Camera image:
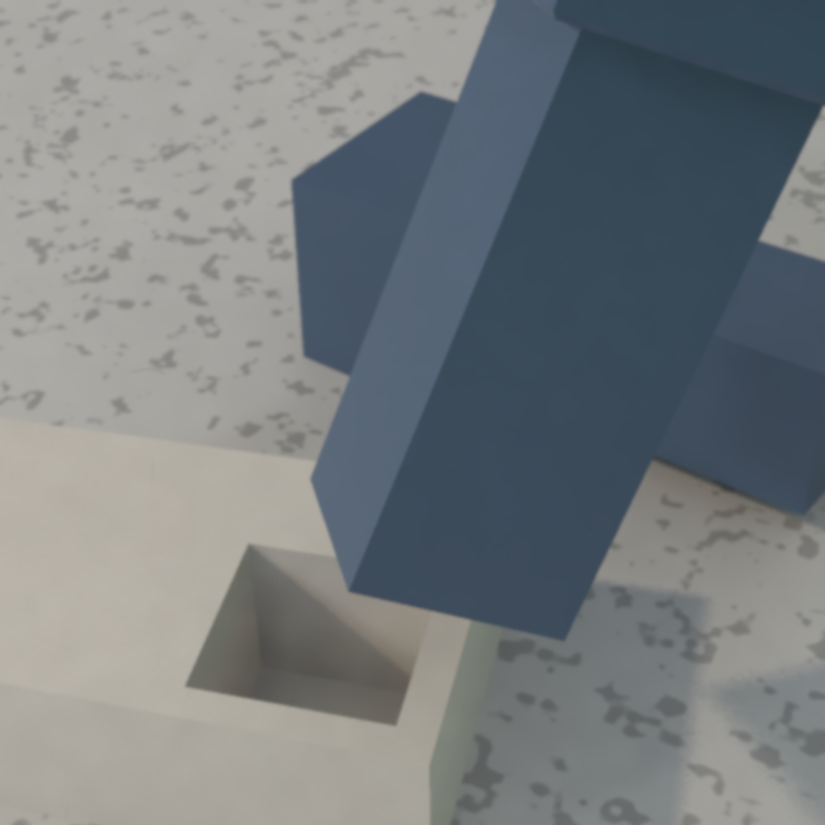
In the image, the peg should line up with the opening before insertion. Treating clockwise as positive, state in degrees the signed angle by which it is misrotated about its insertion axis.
-23°

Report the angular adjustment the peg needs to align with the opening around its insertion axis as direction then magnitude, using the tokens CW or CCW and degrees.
CW 23

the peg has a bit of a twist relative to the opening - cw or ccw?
ccw

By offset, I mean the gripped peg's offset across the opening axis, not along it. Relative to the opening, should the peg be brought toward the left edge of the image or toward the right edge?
It should be brought toward the left edge.

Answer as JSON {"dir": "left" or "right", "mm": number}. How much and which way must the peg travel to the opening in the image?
{"dir": "left", "mm": 15.7}

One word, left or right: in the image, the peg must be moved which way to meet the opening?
left

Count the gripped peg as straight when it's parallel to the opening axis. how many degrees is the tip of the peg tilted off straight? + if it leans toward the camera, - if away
+16°

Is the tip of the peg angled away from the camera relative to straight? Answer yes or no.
no

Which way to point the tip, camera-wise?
Away from the camera.

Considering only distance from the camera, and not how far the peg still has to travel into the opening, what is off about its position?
It is too close to the camera

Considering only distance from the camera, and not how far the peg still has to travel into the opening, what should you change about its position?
Move it farther from the camera

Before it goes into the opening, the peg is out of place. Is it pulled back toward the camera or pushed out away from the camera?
Pulled back

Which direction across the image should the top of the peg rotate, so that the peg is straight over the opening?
Left
